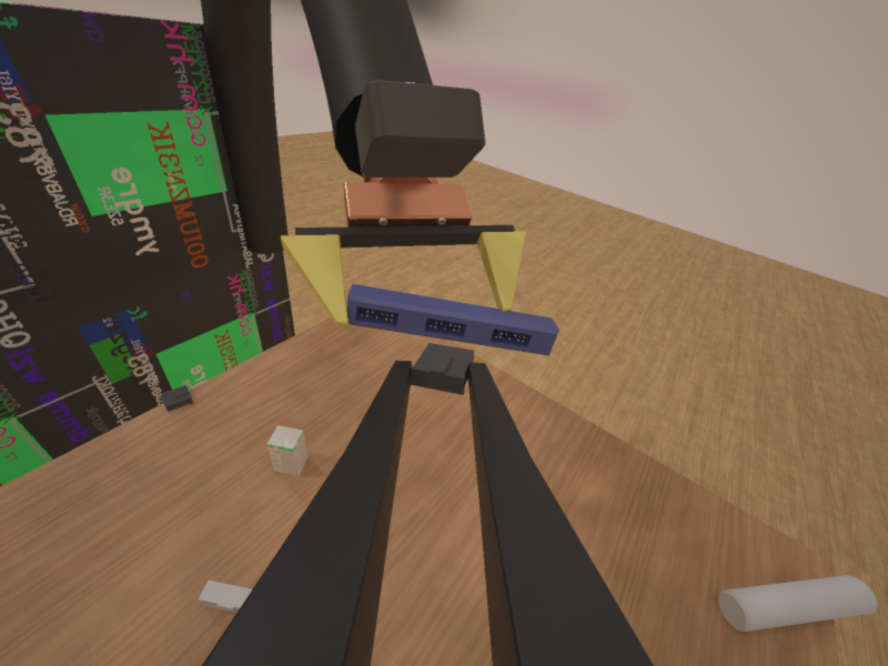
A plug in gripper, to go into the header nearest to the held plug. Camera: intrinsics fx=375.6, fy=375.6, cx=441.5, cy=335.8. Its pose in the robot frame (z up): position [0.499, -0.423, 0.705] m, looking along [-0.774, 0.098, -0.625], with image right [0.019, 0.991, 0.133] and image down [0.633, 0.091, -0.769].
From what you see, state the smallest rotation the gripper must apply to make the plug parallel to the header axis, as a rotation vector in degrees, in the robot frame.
[-3, -1, 18]
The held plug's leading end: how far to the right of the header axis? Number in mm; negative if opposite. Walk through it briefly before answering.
Leading end at [451, 353], header at [445, 327]
Gap along the axis ≈ 31.3 mm
Pushed straight in, it lands at [447, 320]
Its miss has a component of 2.7 px to the right
Scale that way ≈ 1.94 px/mm
Offset = 2.7 / 1.94 = 1.4 mm
Final answer: 1.4
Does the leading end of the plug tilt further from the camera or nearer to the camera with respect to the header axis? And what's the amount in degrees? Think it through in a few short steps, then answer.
Leading end at [451, 353]
20 mm back along its center line: [438, 378]
If it were straight, that would be at [454, 380]
The difference has a component of 2.3 px nearer to the camera
At about 2.04 px/mm, that's 2.3 / 2.04 = 1.1 mm
Its back end leans asin(1.1 / 20) = 3° that way, so its leading end points further from the camera
Final answer: Further, 3 degrees
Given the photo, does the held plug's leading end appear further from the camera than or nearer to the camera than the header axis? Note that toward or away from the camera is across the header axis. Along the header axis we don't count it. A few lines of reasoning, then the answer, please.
Leading end at [451, 353], header at [445, 327]
Gap along the axis ≈ 31.3 mm
Pushed straight in, it lands at [447, 320]
Its miss has a component of 7.1 px nearer to the camera
Scale that way ≈ 1.71 px/mm
Offset = 7.1 / 1.71 = 4.2 mm
Final answer: Nearer
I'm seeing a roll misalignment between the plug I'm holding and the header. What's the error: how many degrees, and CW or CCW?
10° CCW
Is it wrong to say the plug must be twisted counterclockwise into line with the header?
Yes
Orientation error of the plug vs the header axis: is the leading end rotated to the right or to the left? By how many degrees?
Right, 18 degrees
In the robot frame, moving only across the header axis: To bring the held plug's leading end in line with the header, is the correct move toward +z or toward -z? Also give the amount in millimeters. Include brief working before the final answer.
Move to the right ≈ -1.4 mm, along [-0.04, 0.97, 0.22]
Move further from the camera ≈ 4.1 mm, along [0.16, 0.23, -0.96]
z: -1.4 × 0.22 + 4.1 × -0.96 = -4.2 mm
Final answer: -z, 4.2 mm
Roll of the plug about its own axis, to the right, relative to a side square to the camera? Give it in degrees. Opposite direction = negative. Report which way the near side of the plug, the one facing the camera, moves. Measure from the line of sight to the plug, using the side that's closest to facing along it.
-21
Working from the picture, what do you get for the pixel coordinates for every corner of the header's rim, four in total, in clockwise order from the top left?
[426, 317], [466, 324], [463, 337], [424, 331]
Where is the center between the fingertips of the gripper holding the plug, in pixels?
[440, 369]
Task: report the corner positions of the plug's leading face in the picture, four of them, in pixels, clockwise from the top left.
[429, 342], [474, 349], [473, 364], [429, 356]
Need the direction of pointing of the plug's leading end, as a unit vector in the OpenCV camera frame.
[0.28, -0.46, 0.84]
